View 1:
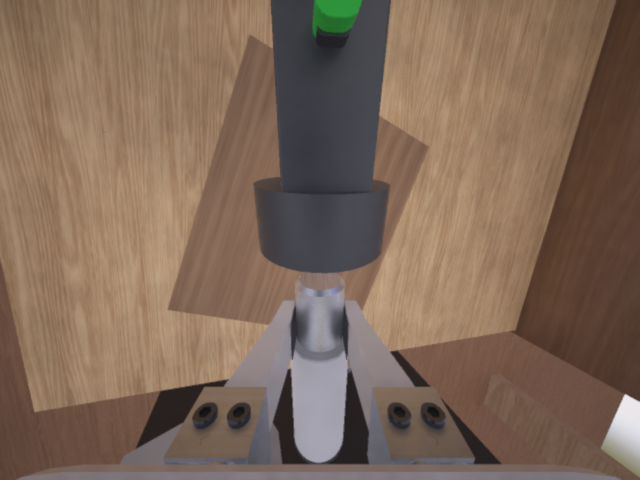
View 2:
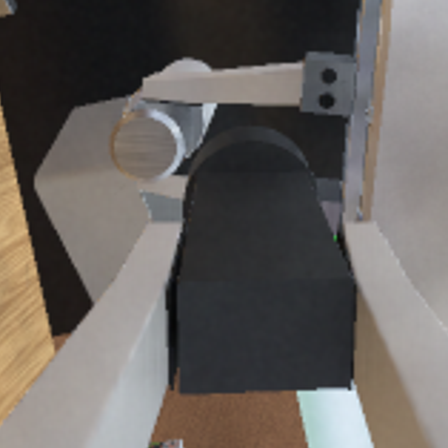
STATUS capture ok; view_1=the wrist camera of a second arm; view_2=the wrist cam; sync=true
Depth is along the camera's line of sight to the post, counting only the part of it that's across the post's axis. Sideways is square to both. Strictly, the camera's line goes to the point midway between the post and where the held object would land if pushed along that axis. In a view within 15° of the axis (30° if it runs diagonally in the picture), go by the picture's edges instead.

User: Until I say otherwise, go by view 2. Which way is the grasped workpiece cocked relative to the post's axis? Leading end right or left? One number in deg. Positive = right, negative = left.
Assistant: -3
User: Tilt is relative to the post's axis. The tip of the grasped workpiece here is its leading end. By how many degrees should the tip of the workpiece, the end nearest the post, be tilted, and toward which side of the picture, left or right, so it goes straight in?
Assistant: 3° to the right
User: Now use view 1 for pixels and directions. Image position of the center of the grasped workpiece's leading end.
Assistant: (320, 242)
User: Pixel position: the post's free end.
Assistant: (319, 278)
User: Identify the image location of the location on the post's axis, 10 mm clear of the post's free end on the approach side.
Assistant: (320, 259)
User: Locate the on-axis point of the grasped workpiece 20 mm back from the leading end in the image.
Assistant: (321, 168)
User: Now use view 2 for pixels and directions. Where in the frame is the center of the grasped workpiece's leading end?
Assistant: (249, 186)
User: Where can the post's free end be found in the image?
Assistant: (145, 147)
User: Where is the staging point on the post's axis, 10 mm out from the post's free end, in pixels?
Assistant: (138, 156)
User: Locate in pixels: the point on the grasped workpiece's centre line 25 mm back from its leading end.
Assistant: (253, 221)
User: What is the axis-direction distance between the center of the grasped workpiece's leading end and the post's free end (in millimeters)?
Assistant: 30.3
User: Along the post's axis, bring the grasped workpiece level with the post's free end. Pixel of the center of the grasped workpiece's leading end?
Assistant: (252, 156)
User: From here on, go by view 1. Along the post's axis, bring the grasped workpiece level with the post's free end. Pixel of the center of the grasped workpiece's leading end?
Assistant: (320, 330)
